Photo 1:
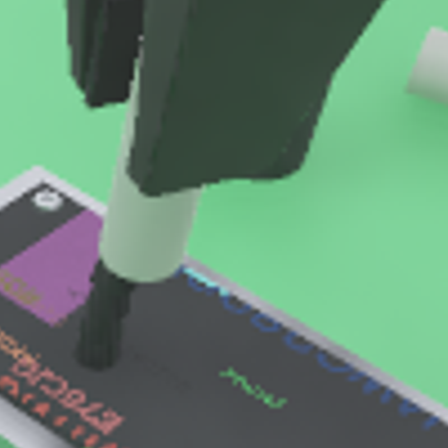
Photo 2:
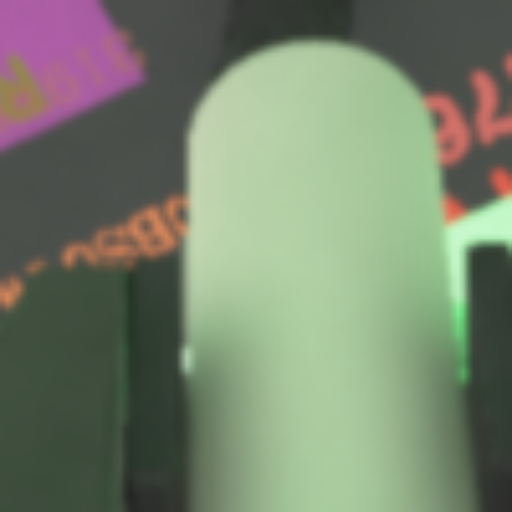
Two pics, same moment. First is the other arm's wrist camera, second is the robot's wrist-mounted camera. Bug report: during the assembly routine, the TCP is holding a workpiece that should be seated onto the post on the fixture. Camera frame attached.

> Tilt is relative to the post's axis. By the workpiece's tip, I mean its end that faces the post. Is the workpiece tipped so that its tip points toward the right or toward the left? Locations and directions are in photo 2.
Its tip points toward the left.

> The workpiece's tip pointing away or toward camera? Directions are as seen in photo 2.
toward

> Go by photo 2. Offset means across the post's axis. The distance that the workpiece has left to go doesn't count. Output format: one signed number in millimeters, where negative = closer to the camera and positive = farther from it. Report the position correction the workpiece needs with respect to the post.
2.3

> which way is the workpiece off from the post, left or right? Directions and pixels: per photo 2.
right

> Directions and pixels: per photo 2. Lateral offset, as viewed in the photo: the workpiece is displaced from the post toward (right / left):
Right

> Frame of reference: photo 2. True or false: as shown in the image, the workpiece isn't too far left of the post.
True
